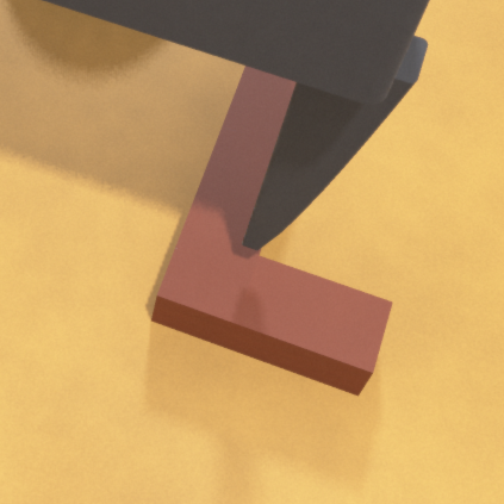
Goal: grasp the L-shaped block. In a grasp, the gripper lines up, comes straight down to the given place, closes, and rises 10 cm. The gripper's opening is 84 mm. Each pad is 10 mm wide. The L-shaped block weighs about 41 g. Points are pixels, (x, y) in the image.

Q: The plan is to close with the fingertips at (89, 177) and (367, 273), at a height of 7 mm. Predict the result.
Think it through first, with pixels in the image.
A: Way in: clear.
The fingers overlap it by 9 mm from their tips.
Width at the pads: 21 mm
Once gripped, the pads press on it head-on.
Weight: about 41 g
Center of mass: (258, 234), 9 mm horizontally from the middle of where it's gripped
The pads can hold that.
Answer: It's held firmly, and lifts cleanly.
